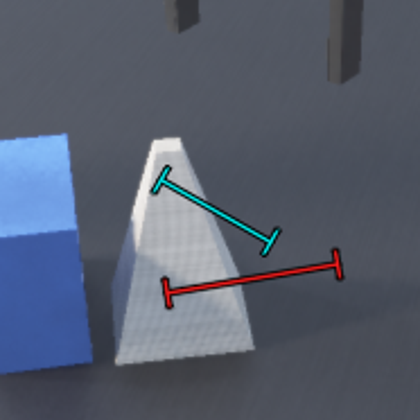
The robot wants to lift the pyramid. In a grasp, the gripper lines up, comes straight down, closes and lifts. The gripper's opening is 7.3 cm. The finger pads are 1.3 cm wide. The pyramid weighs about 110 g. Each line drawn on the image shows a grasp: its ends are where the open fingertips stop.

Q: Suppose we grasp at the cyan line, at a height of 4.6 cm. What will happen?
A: It slips out as the fingers close.
